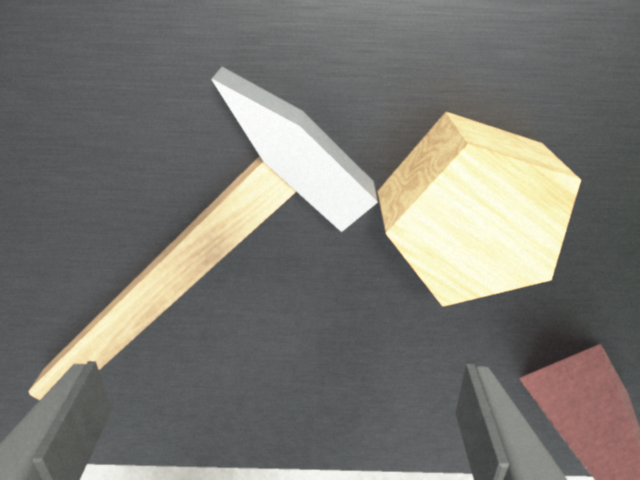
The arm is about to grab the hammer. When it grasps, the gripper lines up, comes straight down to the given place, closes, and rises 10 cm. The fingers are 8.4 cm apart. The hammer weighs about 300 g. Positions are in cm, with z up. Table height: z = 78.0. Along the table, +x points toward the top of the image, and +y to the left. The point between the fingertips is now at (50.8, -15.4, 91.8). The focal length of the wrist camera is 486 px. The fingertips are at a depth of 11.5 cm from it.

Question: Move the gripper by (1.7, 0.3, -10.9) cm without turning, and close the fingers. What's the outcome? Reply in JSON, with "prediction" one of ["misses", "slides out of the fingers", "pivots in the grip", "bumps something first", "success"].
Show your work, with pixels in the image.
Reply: Open fingertips: (190, 148) and (395, 149)
Their height above the table: 2.9 cm
Way in: clear.
Between the pads: nothing. They close 0.7 cm short of it.
Answer: {"prediction": "misses"}
